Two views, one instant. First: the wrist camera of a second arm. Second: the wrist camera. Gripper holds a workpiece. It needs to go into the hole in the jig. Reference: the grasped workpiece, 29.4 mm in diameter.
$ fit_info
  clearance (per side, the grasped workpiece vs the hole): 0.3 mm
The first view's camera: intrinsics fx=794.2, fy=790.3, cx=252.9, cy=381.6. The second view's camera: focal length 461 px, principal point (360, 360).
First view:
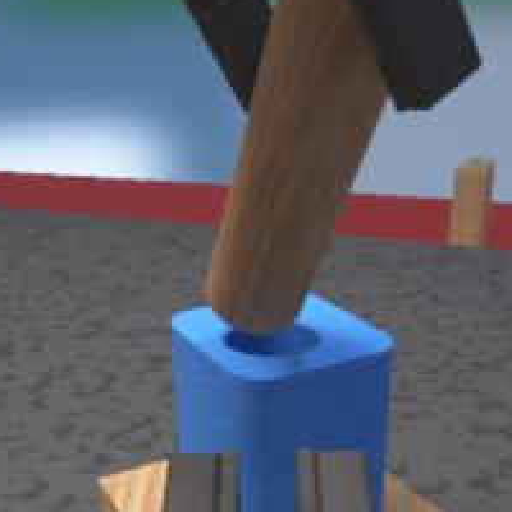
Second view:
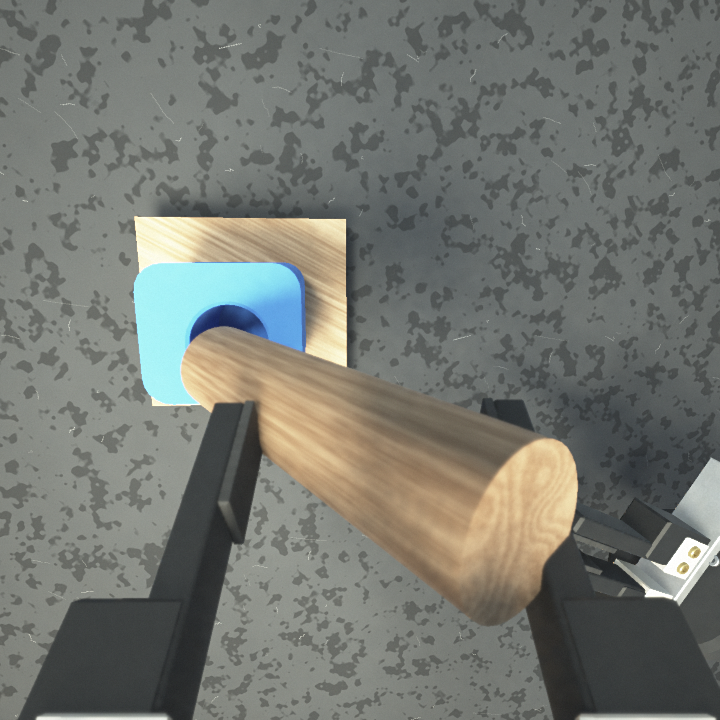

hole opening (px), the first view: (272, 334)
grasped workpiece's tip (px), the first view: (254, 296)
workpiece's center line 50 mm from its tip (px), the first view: (296, 165)
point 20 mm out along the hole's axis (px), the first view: (271, 272)
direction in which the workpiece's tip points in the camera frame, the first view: [-0.21, 0.57, 0.80]
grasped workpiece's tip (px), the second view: (222, 367)
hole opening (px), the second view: (228, 344)
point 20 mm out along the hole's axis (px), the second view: (218, 354)
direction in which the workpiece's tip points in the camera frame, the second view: [-0.60, -0.19, 0.78]
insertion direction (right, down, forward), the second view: [-0.10, -0.21, 0.97]
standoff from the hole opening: 13.8 mm
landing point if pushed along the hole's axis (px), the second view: (229, 359)
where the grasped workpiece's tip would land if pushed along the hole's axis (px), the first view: (255, 338)

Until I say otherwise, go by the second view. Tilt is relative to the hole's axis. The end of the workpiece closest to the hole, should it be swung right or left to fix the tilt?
It should be swung right.

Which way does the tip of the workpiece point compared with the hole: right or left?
Left

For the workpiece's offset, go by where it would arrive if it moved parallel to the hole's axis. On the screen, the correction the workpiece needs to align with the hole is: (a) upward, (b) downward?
(a) upward

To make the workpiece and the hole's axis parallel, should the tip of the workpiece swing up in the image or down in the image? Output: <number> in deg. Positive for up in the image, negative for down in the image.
-1
